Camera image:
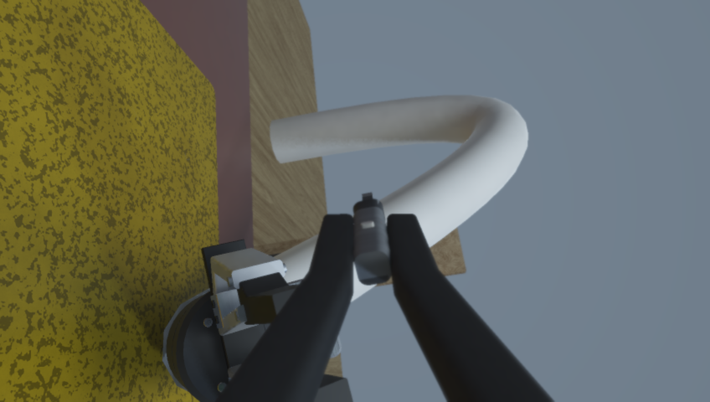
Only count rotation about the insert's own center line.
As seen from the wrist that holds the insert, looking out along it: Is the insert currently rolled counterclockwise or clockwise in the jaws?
counterclockwise
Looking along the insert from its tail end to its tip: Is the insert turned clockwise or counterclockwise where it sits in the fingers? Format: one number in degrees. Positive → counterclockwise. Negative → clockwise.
12
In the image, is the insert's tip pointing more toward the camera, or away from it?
away
